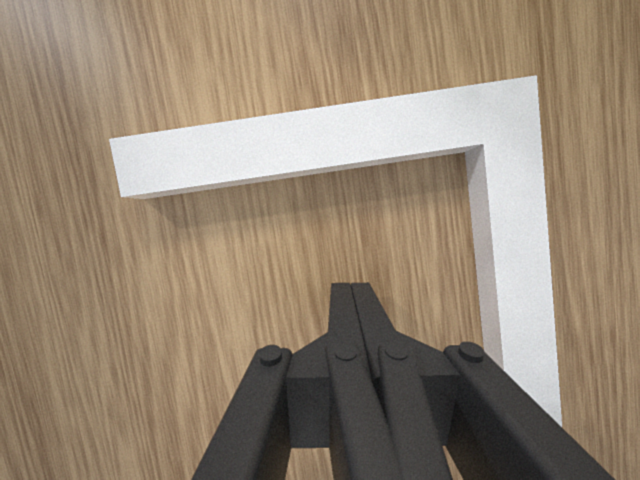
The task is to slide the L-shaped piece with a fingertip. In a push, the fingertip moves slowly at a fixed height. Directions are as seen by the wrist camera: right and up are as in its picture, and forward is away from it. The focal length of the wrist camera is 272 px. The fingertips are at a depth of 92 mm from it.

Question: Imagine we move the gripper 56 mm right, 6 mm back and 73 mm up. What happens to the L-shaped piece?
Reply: It slides along with almost no turn.

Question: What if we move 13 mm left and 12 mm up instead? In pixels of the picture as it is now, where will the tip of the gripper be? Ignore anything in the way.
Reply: [312, 273]

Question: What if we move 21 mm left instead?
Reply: [289, 308]

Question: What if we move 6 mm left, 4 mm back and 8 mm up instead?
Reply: [331, 285]
